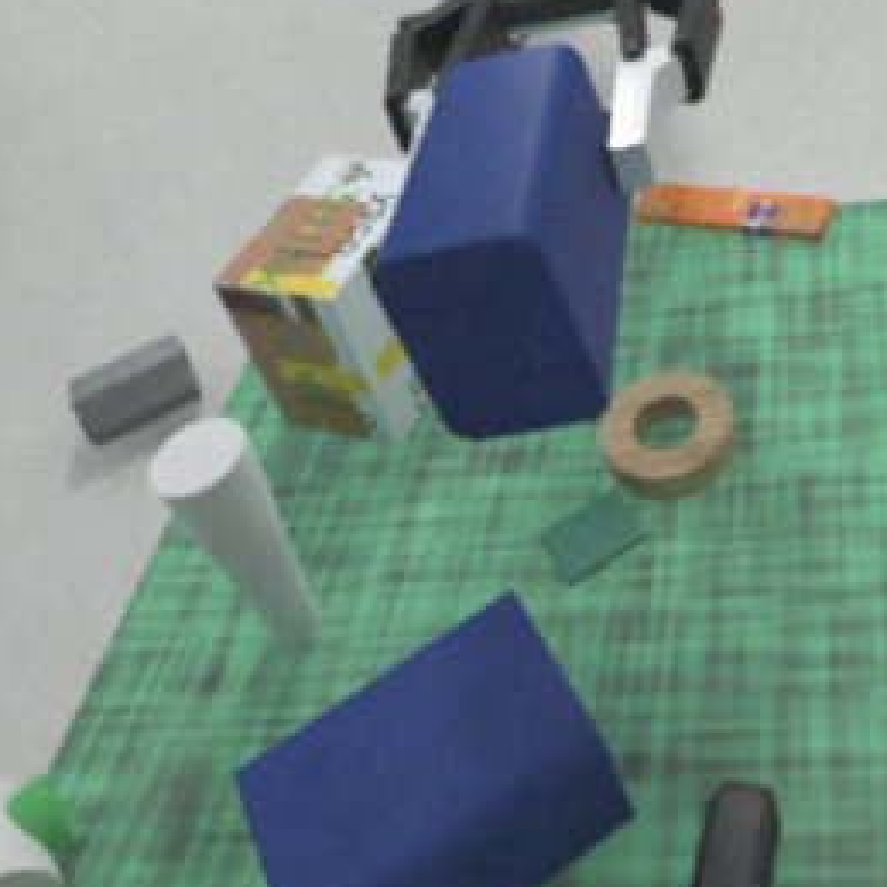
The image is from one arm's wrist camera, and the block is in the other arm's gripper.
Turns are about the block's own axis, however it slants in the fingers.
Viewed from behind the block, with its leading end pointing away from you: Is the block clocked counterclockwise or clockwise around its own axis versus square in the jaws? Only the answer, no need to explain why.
Clockwise
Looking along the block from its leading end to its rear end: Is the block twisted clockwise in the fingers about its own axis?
No
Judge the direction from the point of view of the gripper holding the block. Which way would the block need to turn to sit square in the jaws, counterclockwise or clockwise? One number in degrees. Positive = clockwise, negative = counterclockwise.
-5
